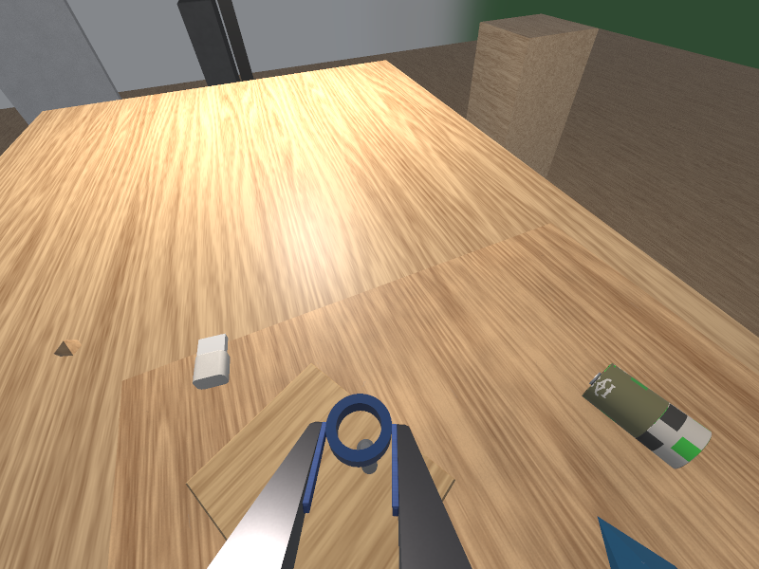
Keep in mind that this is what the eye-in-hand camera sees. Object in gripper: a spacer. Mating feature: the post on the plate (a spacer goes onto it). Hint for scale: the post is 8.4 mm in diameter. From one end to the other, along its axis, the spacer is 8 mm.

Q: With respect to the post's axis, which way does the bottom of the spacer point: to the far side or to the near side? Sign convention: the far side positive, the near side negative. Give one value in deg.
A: +1

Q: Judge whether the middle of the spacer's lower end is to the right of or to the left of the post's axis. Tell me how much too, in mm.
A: 0.8 mm left

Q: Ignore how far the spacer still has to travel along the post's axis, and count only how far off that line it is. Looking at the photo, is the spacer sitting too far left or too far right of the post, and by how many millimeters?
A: Too far left, 0.8 mm

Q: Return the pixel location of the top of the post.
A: (365, 447)

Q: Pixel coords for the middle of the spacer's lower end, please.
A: (359, 432)

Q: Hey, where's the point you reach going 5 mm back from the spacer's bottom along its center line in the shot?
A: (359, 428)

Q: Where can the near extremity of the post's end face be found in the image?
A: (366, 452)

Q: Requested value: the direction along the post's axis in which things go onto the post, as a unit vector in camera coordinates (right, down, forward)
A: [0.04, 0.68, 0.74]

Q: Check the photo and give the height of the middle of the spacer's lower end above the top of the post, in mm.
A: 20.9

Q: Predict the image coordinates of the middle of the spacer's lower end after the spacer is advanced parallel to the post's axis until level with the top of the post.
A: (363, 448)

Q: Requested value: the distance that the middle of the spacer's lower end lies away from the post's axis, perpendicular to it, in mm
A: 1.0
